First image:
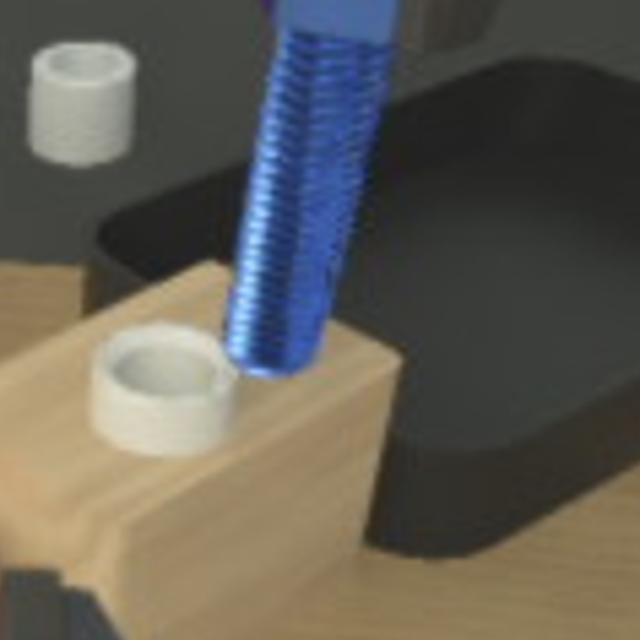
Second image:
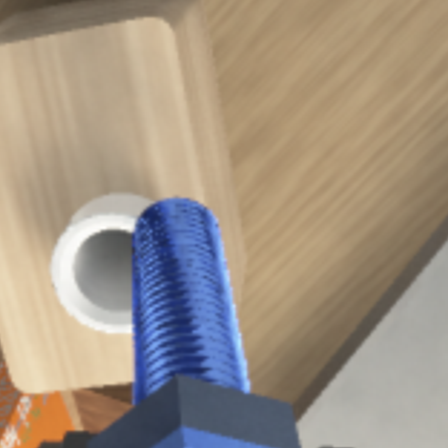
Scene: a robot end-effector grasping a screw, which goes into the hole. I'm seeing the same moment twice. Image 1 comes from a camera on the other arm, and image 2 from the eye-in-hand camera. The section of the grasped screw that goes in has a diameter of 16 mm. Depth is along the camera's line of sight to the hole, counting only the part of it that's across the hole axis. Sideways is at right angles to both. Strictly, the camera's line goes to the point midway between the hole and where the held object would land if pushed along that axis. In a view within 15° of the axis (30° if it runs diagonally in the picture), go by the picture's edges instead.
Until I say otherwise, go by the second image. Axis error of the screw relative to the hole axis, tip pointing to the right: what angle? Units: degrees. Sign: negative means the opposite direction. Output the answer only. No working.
-10

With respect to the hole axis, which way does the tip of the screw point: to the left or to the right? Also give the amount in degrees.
left, 10 degrees

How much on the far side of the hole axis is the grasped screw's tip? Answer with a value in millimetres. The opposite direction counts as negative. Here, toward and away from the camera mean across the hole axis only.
-14.5

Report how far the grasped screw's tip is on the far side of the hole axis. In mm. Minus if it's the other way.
-14.5

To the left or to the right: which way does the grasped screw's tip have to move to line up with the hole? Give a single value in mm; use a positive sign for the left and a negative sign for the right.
7.7

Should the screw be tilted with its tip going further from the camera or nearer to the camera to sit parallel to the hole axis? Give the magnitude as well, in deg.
further, 1 degree

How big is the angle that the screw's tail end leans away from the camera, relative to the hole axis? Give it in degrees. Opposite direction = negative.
1
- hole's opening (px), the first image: (166, 361)
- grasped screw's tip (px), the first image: (267, 347)
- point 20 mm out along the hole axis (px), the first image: (176, 260)
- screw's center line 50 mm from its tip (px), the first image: (325, 88)
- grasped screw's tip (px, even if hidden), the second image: (175, 235)
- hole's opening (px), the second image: (114, 275)
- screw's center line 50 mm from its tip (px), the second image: (191, 395)
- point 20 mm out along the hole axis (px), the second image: (95, 320)
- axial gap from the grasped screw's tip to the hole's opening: 6.3 mm
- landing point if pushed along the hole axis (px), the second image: (179, 223)
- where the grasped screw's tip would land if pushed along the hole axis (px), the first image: (263, 378)

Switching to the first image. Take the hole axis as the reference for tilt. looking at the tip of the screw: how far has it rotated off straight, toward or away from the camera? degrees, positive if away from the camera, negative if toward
+10°

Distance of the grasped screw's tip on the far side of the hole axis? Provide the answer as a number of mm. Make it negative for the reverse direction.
-2.3

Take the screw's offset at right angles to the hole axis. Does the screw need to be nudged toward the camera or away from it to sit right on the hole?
Away from it
